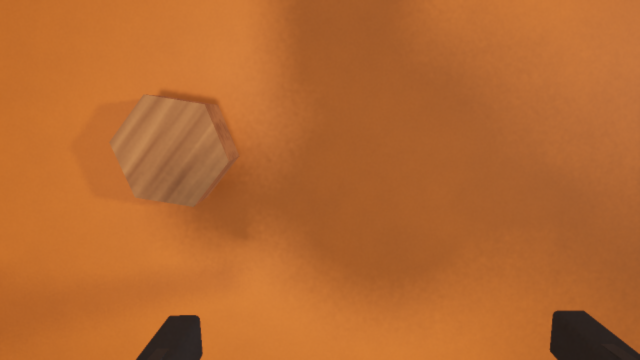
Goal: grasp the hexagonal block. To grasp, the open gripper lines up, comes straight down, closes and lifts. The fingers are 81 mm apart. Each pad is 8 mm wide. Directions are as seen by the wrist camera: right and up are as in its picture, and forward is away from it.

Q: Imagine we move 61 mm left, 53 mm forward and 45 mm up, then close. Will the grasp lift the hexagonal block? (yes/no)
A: yes

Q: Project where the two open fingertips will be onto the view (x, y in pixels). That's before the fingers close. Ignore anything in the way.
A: (78, 157) and (298, 152)

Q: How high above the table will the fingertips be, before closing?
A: 7 mm
